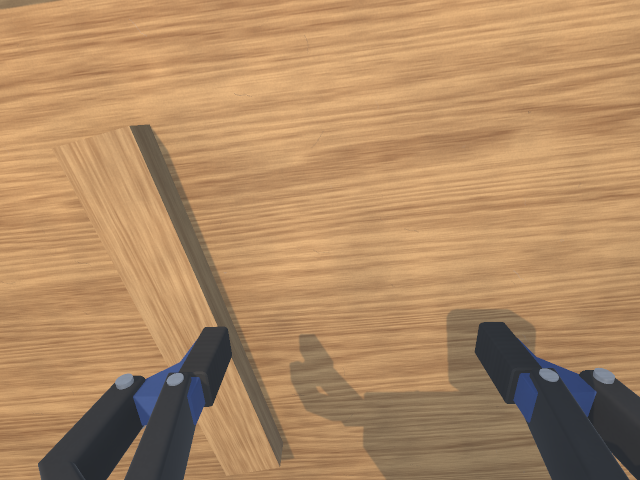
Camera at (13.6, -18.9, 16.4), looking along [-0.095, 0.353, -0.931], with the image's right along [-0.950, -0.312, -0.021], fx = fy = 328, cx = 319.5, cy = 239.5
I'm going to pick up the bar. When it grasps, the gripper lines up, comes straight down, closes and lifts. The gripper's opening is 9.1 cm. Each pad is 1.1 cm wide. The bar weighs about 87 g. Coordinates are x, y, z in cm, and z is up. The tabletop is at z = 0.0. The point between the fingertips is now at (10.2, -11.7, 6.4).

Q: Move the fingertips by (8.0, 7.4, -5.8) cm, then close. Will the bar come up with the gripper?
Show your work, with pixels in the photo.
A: Open fingertips: (99, 337) and (250, 335)
Their height above the table: 0.6 cm
Way in: clear.
The fingers overlap it by 1.1 cm from their tips.
Width at the pads: 3.9 cm
Once gripped, the pads press on it about 5° from head-on.
Weight: about 87 g
Center of mass: (194, 330), 0.6 cm horizontally from the middle of where it's gripped
The pads can hold that.
Answer: Yes
